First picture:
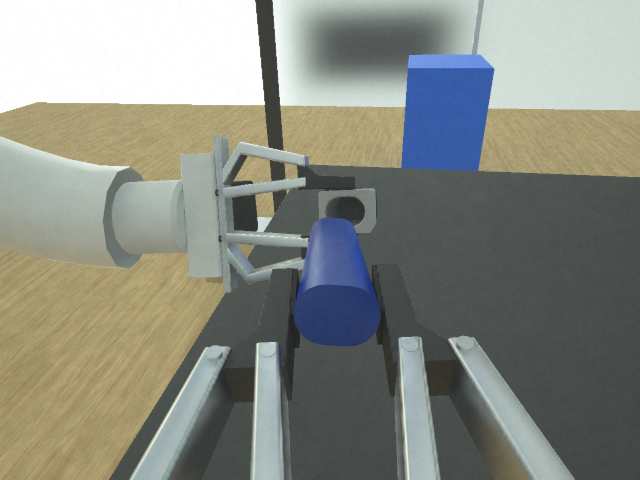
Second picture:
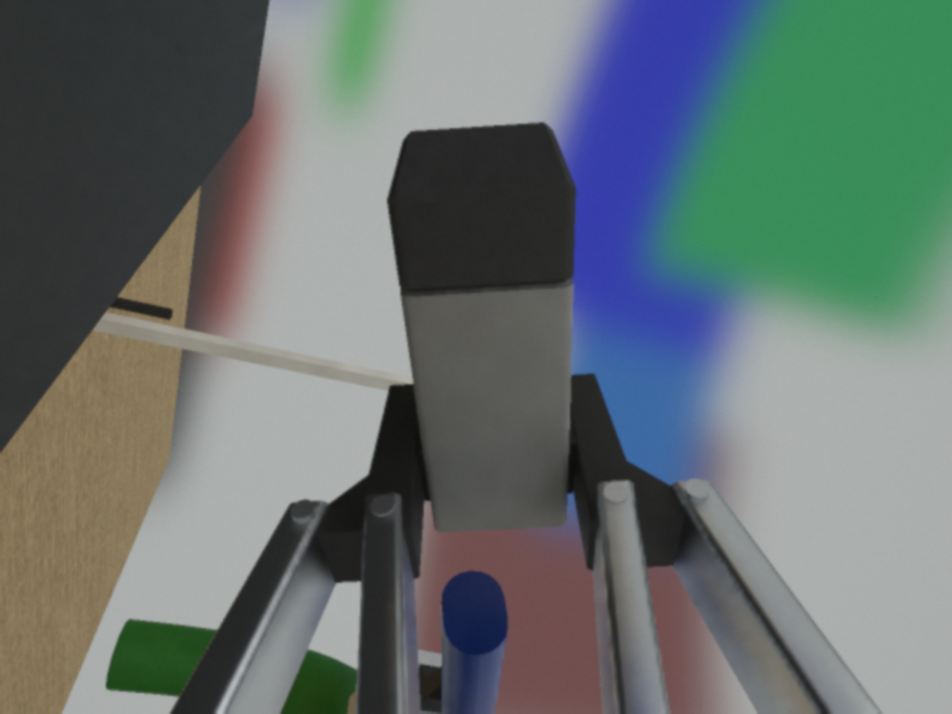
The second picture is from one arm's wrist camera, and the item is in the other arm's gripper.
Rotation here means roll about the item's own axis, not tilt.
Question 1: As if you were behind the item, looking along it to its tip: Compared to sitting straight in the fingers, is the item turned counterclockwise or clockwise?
clockwise

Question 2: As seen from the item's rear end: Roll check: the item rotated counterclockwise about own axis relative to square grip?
no

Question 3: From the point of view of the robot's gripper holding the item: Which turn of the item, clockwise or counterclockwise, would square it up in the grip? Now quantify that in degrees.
6° counterclockwise

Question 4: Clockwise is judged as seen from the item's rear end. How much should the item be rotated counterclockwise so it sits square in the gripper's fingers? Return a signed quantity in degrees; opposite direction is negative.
6

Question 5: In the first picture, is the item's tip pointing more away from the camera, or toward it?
away
